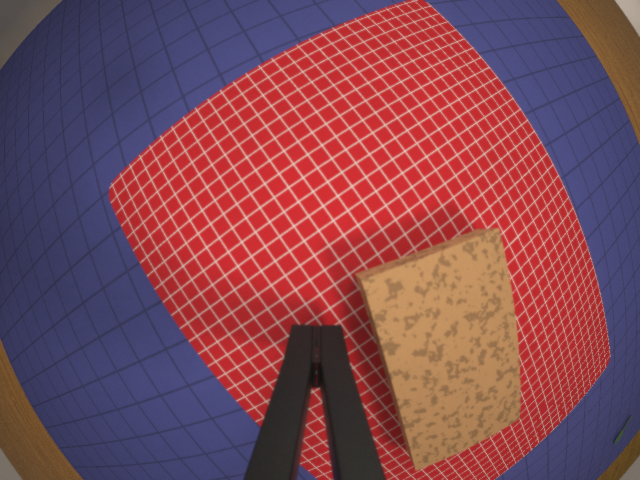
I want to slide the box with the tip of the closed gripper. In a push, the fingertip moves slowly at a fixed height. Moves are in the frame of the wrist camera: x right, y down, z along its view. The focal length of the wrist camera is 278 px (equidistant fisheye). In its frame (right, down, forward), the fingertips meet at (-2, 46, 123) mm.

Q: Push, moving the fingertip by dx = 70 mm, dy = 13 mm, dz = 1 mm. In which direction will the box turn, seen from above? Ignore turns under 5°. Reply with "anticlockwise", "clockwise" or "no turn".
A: clockwise
